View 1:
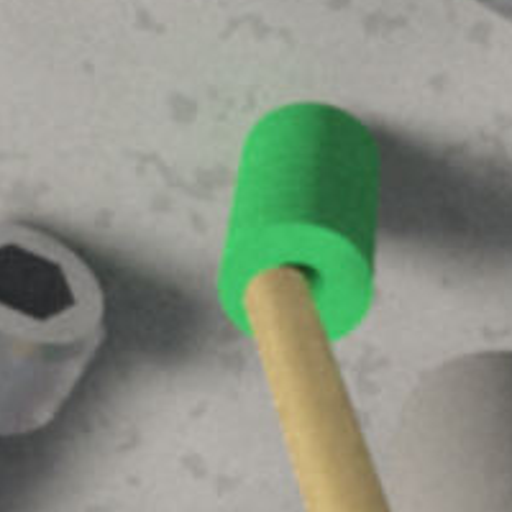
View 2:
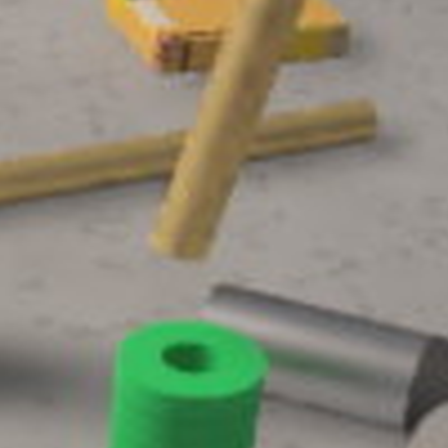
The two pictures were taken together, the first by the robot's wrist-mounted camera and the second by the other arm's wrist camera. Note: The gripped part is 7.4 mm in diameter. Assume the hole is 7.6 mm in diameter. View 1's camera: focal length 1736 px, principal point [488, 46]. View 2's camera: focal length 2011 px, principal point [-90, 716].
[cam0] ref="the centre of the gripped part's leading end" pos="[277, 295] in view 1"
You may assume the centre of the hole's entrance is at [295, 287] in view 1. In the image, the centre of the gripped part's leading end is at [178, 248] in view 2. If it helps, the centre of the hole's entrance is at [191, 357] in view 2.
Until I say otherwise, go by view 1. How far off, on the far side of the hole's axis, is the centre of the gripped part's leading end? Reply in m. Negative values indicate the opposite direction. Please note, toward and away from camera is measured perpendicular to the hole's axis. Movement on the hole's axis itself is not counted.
-0.0071

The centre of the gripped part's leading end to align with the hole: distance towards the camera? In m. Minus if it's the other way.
-0.0071

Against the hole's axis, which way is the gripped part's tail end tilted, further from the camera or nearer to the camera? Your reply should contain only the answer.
nearer

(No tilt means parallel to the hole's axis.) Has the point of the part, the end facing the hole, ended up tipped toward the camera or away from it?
Away from it

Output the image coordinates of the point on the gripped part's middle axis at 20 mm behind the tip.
[313, 403]

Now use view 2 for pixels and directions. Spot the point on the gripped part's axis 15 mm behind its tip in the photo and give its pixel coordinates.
[221, 134]

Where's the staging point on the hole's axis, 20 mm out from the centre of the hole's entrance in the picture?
[209, 210]

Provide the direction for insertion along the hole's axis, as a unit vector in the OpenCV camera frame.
[-0.01, 0.75, 0.66]

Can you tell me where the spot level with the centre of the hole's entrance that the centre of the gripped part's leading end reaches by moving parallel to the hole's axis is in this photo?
[170, 328]

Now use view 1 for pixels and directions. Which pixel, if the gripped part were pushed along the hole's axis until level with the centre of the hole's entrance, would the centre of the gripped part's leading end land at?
[285, 237]

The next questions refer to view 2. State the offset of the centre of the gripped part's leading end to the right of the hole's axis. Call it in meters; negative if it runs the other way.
-0.0031
